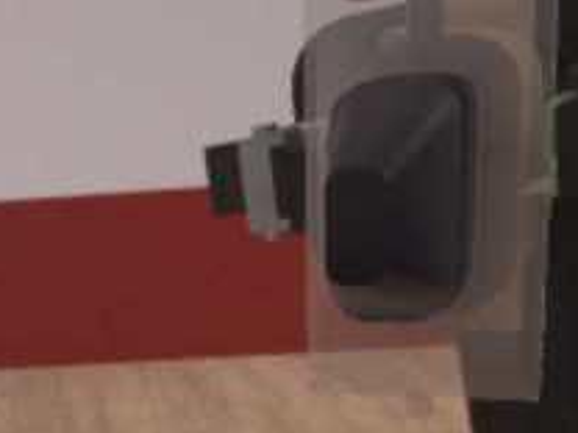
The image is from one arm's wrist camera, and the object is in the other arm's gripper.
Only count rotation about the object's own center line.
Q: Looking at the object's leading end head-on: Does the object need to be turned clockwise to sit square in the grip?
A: no
